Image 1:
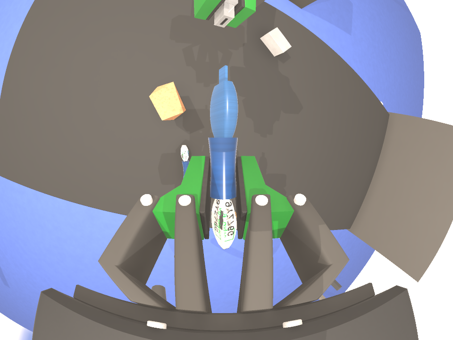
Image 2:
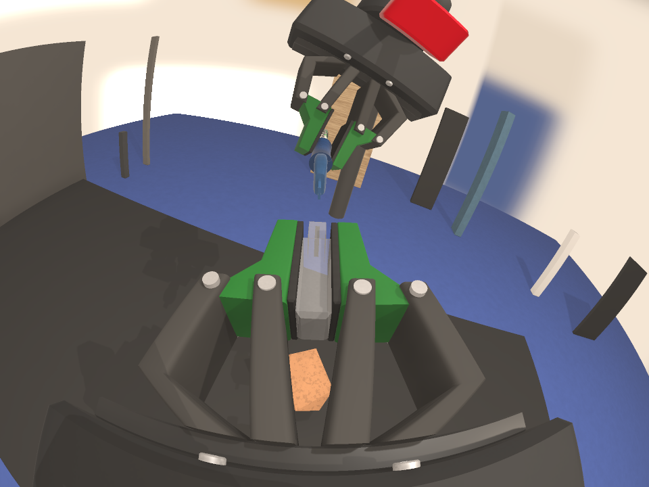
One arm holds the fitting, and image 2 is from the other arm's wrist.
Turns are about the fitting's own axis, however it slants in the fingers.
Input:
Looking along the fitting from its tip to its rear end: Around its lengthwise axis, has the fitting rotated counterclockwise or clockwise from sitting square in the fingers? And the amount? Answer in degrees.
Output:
27.2° counterclockwise

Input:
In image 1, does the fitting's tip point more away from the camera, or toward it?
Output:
away

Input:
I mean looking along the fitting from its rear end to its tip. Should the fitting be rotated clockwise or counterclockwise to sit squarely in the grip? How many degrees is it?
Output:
27.2° counterclockwise

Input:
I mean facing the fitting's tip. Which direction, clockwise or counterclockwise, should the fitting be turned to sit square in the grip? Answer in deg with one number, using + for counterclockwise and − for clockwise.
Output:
-27.2
